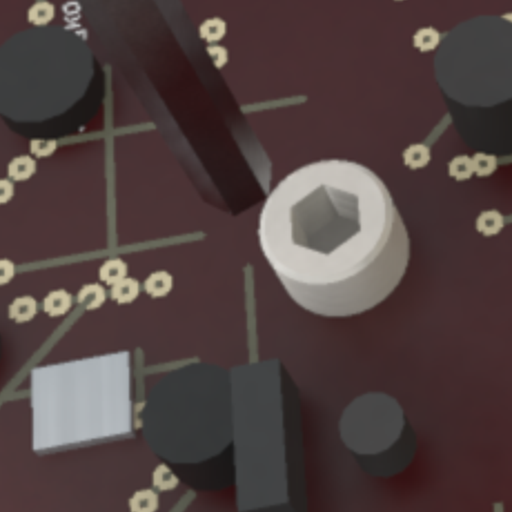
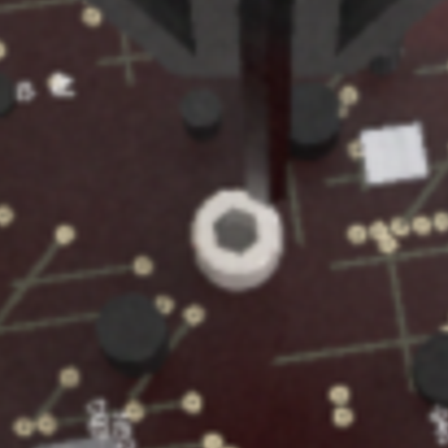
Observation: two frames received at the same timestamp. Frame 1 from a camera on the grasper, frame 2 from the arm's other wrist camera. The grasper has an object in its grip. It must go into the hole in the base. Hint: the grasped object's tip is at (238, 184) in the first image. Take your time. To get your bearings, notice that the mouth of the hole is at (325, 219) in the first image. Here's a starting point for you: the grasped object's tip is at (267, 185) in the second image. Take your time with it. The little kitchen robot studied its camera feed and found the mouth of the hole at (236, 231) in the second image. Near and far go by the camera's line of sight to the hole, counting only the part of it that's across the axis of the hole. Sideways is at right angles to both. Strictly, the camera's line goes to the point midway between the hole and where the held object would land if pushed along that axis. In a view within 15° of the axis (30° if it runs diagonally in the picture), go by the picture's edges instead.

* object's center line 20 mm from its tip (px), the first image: (154, 43)
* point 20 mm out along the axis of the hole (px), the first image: (256, 91)
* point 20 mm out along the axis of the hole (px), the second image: (232, 172)
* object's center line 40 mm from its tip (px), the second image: (265, 33)
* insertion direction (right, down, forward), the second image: [-0.01, 0.19, 0.98]
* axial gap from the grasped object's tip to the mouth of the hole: 10.2 mm
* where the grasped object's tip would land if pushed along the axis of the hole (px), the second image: (268, 215)
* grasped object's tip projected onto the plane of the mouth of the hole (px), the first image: (274, 244)
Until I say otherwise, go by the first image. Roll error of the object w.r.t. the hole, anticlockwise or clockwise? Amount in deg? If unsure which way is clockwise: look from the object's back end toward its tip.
clockwise, 7.9°
